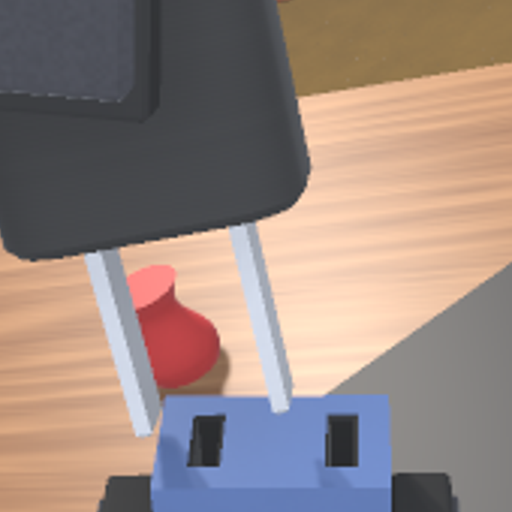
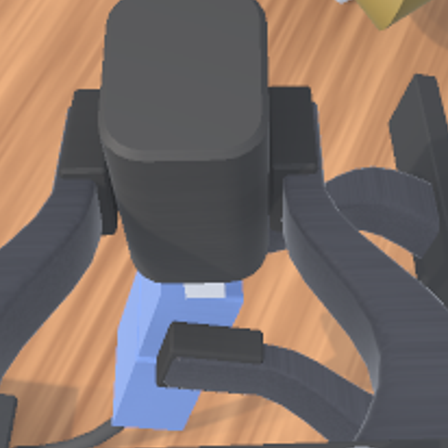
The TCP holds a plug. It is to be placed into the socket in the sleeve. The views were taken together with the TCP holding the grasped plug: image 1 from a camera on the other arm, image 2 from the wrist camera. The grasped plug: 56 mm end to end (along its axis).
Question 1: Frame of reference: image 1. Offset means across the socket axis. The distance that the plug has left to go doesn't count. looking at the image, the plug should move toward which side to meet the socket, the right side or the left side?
the right side
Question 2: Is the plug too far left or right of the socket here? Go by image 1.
left
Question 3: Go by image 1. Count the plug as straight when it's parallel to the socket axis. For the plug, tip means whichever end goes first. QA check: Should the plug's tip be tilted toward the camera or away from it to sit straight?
The tip should be tilted 17° away from the camera.
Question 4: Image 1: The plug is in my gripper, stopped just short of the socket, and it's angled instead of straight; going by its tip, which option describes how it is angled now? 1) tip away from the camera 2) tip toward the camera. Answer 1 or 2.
2
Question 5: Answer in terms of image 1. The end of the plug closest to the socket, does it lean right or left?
It leans right.
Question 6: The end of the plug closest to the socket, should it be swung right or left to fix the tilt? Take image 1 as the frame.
It should be swung left.
